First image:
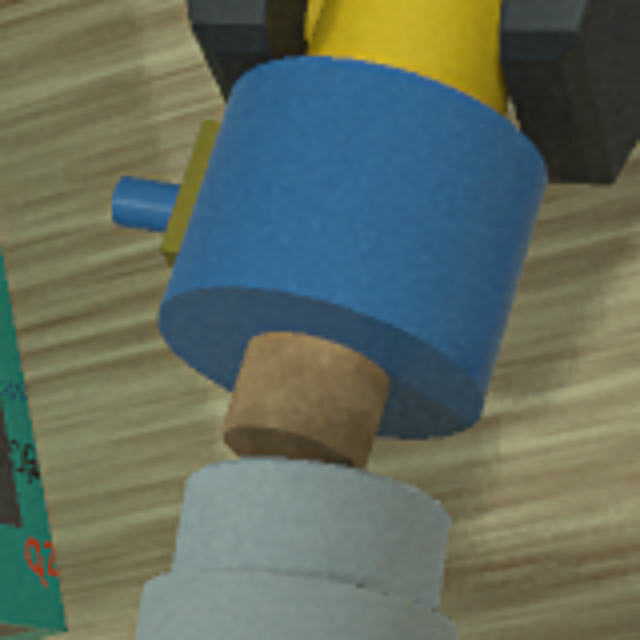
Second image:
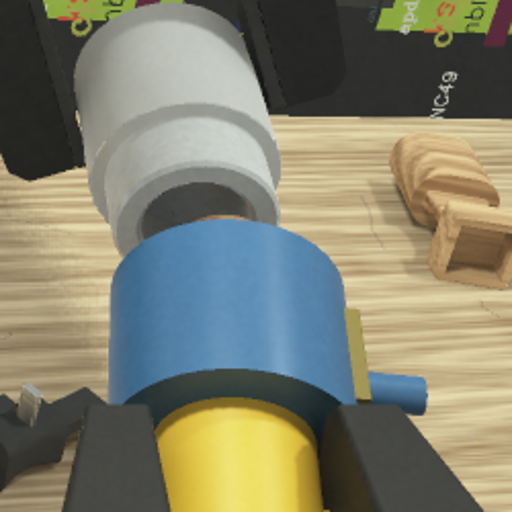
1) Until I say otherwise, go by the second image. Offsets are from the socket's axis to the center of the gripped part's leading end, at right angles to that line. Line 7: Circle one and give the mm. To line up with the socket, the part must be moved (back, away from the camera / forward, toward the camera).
Forward, toward the camera, 0.7 mm
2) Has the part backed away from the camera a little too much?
Yes
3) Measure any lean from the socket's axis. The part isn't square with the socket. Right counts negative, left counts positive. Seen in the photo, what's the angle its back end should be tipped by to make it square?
-8°
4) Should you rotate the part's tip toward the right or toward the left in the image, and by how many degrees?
Toward the left, 8°
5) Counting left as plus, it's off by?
-2.0 mm
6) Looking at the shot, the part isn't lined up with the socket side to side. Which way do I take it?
Left
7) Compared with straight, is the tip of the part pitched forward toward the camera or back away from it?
The tip is pitched forward toward the camera.
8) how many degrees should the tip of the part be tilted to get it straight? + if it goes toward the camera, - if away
-3°
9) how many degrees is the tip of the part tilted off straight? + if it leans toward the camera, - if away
+3°
